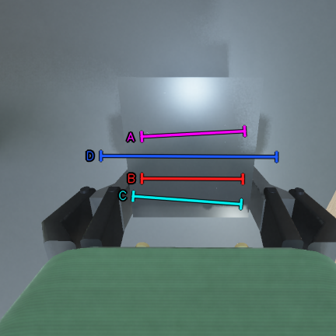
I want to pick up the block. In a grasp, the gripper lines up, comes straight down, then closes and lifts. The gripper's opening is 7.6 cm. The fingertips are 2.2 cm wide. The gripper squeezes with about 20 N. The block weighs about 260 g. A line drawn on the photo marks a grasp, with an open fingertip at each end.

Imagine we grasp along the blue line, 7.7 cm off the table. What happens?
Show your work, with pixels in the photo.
Open fingertips: (100, 155) and (276, 156)
Way in: clear.
Between the pads: nothing. They close 0.4 cm short of it.
Answer: The fingers miss it, and close on air.
